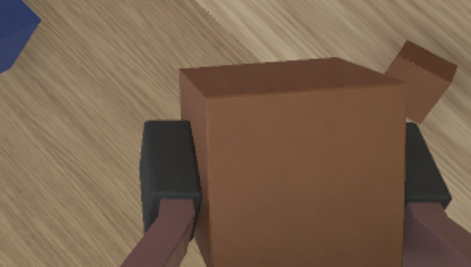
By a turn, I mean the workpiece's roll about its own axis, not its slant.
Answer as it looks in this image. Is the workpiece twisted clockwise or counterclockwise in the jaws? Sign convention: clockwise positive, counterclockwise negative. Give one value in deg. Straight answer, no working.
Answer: -5

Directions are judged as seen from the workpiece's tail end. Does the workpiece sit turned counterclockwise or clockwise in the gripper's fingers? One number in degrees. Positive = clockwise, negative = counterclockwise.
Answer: -5

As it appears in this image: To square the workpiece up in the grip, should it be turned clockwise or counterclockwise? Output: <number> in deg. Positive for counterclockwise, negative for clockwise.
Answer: -5

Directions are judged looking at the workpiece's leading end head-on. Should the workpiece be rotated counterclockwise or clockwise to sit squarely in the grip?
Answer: counterclockwise
